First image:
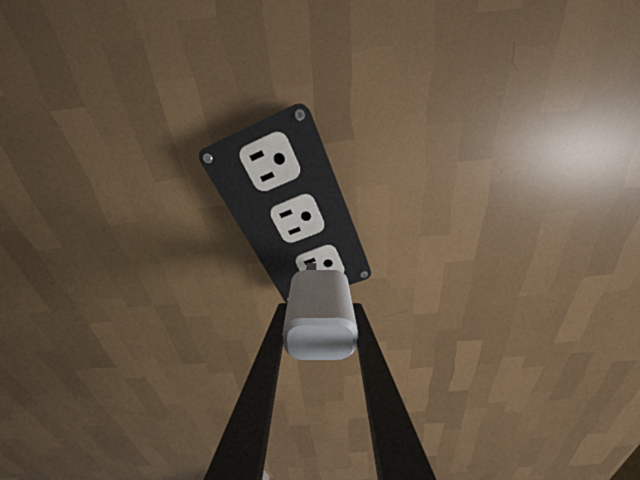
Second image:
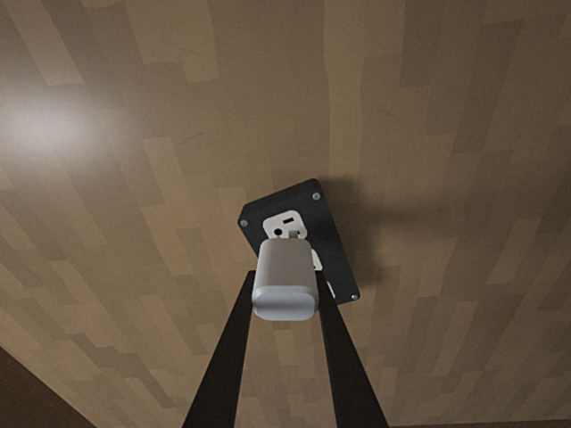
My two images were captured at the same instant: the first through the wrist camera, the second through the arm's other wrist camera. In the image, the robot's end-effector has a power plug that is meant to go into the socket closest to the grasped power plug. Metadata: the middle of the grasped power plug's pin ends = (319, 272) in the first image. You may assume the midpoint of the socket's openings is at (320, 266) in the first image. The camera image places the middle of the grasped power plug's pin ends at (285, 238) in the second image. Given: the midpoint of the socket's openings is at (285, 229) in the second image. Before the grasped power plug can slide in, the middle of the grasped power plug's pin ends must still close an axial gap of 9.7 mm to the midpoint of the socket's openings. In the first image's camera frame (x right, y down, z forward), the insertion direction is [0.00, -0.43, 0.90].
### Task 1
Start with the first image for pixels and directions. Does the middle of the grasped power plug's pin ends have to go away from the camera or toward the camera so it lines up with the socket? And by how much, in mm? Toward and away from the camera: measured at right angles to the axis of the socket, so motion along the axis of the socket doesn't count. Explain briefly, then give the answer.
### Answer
The first image: tip at (319, 272), socket at (320, 266)
The second image: tip at (285, 238), socket at (285, 229)
Let g be the gap along the axis, d the offset away from the first image's camera, and s the offset to the right in the first image
s ≈ -0.5 mm
In the first image it looks 4.0 mm out along the axis: 0.53 g + 0.85 d = 4.0
In the second image it looks 6.2 mm out along the axis: 0.53 g - 0.85 d + 0.01 s = 6.2
Solving: g = 9.6 mm, d = -1.3 mm
Answer: away, 1.3 mm
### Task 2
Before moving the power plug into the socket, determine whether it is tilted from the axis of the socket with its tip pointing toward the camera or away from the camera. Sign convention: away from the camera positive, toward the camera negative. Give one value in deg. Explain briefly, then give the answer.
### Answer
If it were straight, the power plug would be seen about 33° from end-on
It's seen about 32° from end-on
Its back end leans 33 - 32 = 1° toward the camera, so its tip points away from the camera
Answer: 1
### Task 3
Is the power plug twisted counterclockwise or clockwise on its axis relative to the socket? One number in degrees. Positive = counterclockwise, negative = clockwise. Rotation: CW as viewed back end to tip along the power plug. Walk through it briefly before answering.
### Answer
Across its tip, its midline runs from (307, 272) to (331, 272)
Matched to the socket, that would run from (308, 276) to (331, 268)
So it's rolled about 23° clockwise
Answer: -23
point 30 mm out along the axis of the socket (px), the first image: (320, 293)
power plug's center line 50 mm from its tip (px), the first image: (320, 328)
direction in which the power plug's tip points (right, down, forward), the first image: [-0.01, -0.41, 0.91]
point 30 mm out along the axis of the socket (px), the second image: (285, 254)
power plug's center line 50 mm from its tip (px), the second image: (285, 293)
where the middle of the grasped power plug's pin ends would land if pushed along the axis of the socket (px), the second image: (285, 231)
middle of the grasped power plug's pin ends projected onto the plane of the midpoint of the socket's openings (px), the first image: (319, 264)
